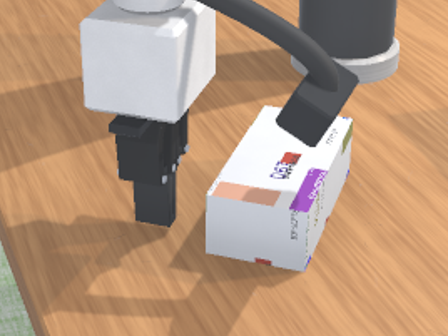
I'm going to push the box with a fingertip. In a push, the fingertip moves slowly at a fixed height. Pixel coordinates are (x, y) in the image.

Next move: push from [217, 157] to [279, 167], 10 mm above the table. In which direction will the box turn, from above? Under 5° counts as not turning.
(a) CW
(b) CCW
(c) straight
a

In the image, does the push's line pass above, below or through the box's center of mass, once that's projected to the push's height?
Above it

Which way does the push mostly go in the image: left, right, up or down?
right
